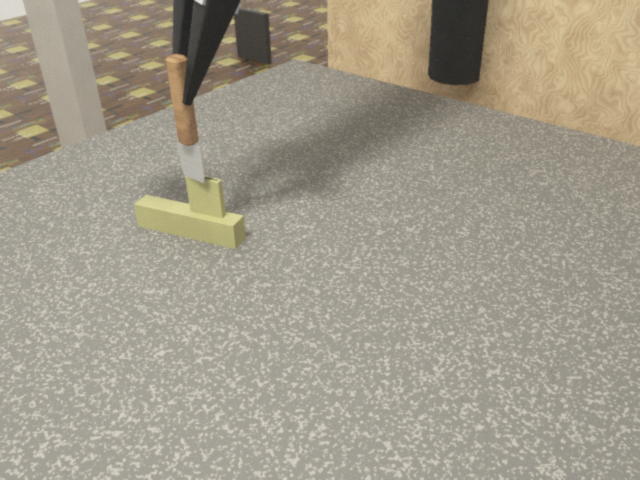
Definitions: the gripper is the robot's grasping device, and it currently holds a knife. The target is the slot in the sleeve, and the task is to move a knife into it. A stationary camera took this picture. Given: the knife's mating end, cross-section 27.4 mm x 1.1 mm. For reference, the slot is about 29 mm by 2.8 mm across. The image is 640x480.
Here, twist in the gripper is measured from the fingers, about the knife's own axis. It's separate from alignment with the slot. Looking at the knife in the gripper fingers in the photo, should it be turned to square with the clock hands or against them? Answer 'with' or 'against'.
with

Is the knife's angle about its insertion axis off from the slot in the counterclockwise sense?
No.

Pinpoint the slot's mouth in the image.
x=203, y=177

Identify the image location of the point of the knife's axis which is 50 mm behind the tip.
x=185, y=122

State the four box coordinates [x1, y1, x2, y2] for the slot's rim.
[187, 173, 219, 181]

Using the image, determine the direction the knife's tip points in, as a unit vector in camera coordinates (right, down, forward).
[0.01, 0.83, 0.56]

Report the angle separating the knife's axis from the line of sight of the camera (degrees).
63 degrees

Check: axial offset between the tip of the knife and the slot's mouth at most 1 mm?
Yes

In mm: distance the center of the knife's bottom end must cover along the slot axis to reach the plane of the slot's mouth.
0 mm

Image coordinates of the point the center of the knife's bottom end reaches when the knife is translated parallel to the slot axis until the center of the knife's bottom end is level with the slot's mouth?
x=194, y=179

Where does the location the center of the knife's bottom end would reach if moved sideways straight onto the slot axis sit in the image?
x=203, y=177
